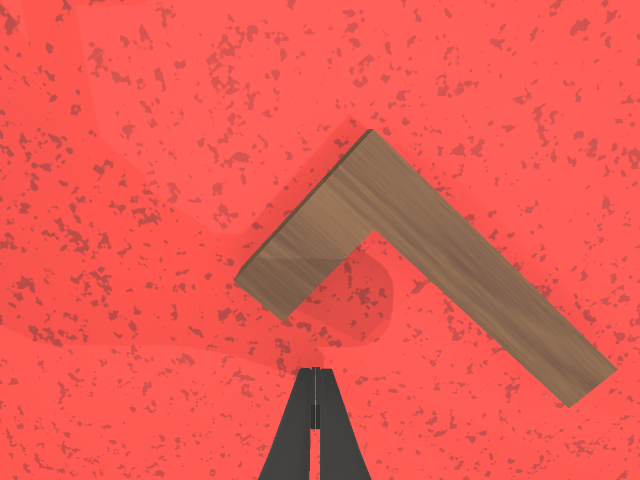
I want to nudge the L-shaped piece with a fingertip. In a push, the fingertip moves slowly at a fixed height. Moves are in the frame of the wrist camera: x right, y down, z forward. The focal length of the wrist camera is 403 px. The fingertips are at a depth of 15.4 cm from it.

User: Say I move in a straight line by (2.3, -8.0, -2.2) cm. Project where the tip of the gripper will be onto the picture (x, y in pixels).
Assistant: (386, 157)

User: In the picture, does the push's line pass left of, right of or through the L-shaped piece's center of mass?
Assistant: Left of it

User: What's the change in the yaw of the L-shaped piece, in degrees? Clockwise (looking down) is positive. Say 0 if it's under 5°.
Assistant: 29
